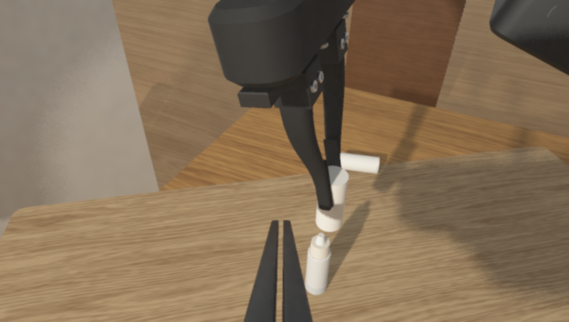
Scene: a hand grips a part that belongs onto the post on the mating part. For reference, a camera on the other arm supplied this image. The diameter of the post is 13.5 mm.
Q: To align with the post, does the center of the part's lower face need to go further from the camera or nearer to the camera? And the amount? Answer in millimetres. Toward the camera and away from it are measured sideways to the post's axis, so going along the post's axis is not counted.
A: nearer, 2 mm
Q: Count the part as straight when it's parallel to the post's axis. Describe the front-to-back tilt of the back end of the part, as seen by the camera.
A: Leaning toward the camera
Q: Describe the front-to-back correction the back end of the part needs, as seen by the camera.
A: Leaning away from the camera
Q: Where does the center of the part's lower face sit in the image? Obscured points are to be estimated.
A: [328, 221]
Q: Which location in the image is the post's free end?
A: [321, 235]
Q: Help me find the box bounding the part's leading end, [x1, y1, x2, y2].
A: [315, 211, 342, 232]
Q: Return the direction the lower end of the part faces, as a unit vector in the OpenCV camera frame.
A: [0.01, 0.76, 0.65]
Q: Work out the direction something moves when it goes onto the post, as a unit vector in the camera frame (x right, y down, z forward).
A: [-0.01, 0.79, 0.62]
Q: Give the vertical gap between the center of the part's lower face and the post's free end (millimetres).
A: 11 mm
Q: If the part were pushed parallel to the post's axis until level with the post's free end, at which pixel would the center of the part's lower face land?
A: [327, 233]
